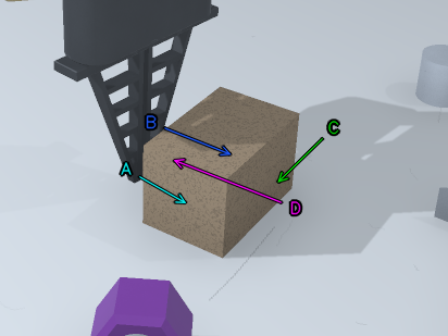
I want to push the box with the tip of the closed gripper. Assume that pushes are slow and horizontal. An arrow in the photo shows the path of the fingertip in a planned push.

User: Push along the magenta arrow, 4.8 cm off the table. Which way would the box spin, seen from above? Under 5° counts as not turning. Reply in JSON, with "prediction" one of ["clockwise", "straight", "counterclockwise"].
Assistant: {"prediction": "clockwise"}
